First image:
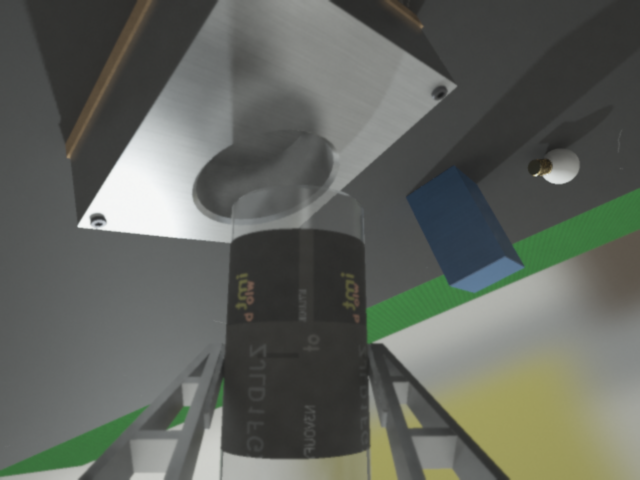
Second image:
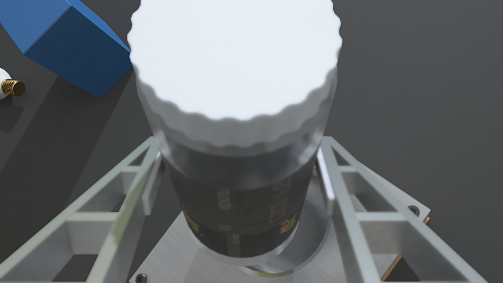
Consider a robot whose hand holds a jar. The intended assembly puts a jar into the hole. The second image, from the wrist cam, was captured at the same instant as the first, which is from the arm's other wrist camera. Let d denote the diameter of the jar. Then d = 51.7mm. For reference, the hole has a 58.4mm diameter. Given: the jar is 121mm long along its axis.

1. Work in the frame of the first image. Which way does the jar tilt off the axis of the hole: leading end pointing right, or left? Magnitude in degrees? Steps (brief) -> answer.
Leading end at [298, 207]
50 mm back along its center line: [297, 335]
If it were straight, that would be at [340, 323]
The difference has a component of 45.5 px left
At about 2.78 px/mm, that's 45.5 / 2.78 = 16.4 mm
Its tail end leans asin(16.4 / 50) = 19° that way, so its leading end points right
Answer: 19° right
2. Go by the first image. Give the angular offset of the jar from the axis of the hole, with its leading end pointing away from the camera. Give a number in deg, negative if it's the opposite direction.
-10
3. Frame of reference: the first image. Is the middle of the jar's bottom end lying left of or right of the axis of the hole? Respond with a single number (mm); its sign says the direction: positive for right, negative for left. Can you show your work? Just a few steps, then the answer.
Leading end at [298, 207], hole at [268, 183]
Gap along the axis ≈ 15.6 mm
Pushed straight in, it lands at [286, 176]
Its miss has a component of 19.5 px right
Scale that way ≈ 2.43 px/mm
Offset = 19.5 / 2.43 = 8.0 mm
Answer: 8.0
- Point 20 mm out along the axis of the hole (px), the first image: [282, 223]
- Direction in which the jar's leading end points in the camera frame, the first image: [0.00, -0.96, 0.26]
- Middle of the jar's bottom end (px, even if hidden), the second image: [243, 211]
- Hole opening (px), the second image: [268, 211]
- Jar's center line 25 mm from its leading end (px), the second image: [242, 190]
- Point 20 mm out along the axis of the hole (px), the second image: [256, 206]
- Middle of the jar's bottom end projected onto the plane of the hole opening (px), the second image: [253, 215]
